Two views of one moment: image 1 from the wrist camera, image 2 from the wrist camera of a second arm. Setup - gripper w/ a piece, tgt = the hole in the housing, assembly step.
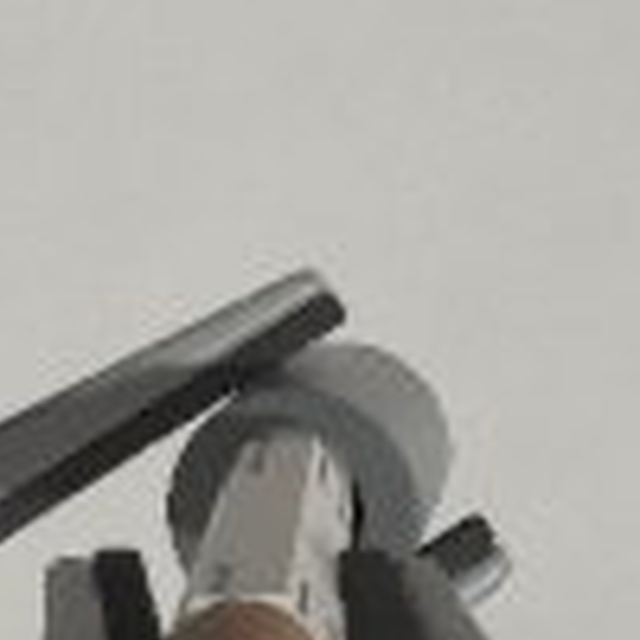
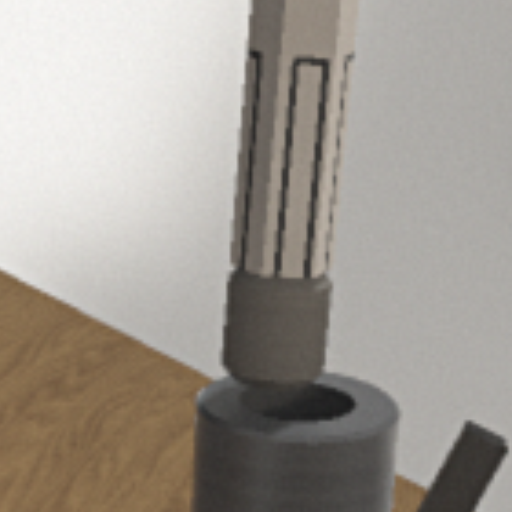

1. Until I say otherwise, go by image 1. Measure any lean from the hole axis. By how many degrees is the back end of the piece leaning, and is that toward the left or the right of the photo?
4°, toward the right.

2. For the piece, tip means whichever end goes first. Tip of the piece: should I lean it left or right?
Right.

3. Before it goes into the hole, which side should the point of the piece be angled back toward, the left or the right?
It should be angled back toward the right.

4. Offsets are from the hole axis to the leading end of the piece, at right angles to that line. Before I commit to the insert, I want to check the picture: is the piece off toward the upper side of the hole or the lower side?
It's off toward the upper side in the picture.

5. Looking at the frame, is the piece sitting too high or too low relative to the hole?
Too high

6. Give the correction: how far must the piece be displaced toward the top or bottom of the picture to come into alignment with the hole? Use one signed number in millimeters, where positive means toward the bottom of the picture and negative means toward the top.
+2.2 mm
